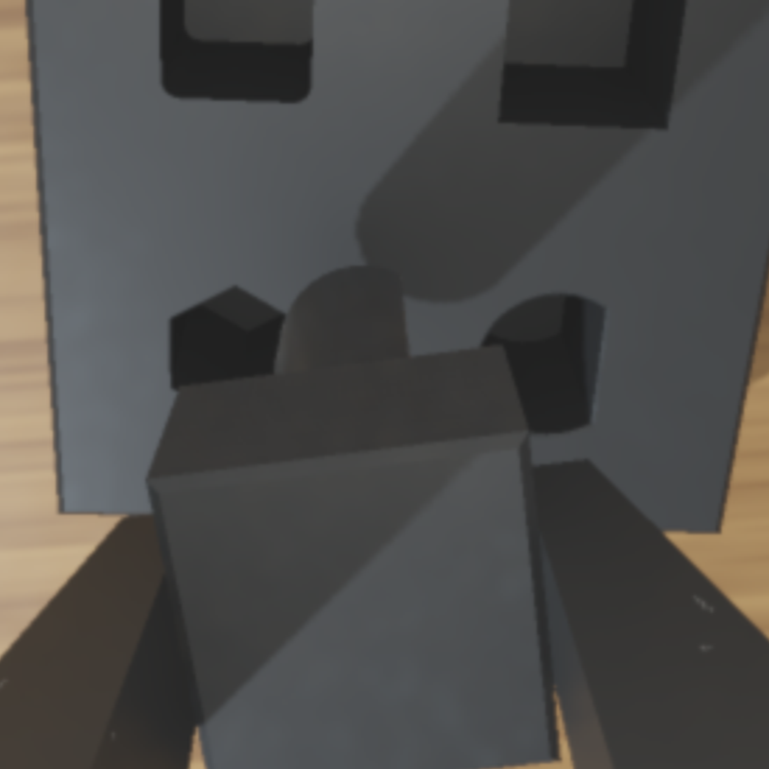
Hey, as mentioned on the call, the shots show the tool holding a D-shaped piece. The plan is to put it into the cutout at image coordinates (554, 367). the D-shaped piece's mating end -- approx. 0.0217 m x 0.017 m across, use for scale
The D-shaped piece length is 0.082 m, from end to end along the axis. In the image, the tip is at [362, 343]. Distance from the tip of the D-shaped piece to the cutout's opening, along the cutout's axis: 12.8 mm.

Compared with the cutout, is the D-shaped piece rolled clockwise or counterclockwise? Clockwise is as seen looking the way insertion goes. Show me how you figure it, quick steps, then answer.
Across its tip, its midline runs from [307, 350] to [417, 336]
Matched to the cutout, that would run from [306, 341] to [417, 345]
So it's rolled about 10° counterclockwise
So: Counterclockwise

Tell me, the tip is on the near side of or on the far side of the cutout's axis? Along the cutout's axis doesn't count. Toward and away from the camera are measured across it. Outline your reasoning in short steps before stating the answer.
Tip at [362, 343], cutout at [554, 367]
Gap along the axis ≈ 12.8 mm
Pushed straight in, it lands at [360, 306]
Its miss has a component of 95.0 px to the near side
Scale that way ≈ 6.45 px/mm
Offset = 95.0 / 6.45 = 14.7 mm
So: Near side

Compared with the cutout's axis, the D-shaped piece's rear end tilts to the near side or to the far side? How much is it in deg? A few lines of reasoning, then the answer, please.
If it were straight, the D-shaped piece would be seen about 24° from end-on
It's seen about 17° from end-on
Its rear end leans 24 - 17 = 7° to the near side, so its tip points to the far side
So: Near side, 7°
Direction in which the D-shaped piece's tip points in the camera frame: [0.00, -0.37, 0.93]
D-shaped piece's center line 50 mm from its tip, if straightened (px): [369, 538]
